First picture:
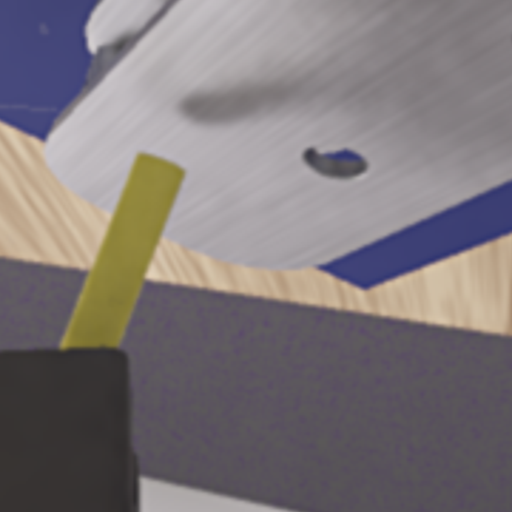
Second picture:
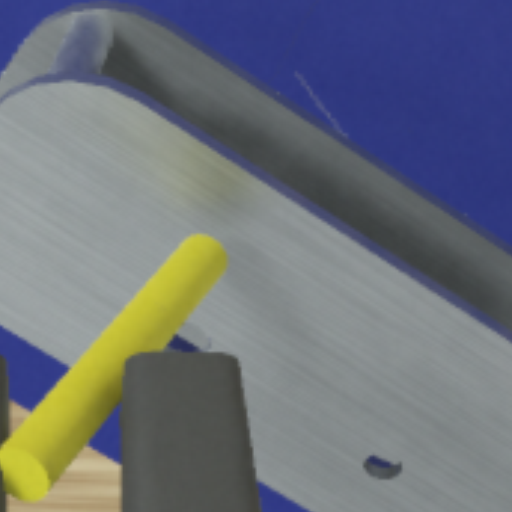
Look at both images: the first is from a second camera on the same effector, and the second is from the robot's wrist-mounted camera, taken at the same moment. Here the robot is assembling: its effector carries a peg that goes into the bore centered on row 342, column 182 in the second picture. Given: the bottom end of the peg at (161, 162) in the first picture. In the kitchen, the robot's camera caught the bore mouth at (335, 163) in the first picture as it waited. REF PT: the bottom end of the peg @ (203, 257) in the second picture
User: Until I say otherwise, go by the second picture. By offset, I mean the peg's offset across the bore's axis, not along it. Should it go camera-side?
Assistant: No.
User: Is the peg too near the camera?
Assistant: Yes
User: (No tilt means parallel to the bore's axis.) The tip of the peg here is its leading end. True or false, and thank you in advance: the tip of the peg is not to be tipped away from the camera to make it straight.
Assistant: True
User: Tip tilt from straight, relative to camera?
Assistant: 5° away from the camera.
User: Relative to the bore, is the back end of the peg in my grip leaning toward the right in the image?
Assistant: No
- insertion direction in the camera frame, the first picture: [0.31, -0.91, 0.26]
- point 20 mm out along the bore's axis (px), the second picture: (151, 469)
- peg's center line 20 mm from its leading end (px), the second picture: (121, 354)
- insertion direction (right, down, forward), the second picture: [0.24, -0.63, 0.74]
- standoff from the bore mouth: 4.5 mm
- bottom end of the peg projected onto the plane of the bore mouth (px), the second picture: (209, 231)
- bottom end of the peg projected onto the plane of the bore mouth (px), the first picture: (174, 122)
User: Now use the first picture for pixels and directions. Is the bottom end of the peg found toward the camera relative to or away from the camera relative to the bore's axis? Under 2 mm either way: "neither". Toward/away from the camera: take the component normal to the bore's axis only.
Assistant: neither
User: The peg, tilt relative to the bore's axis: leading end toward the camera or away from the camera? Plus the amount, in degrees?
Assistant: toward, 15 degrees
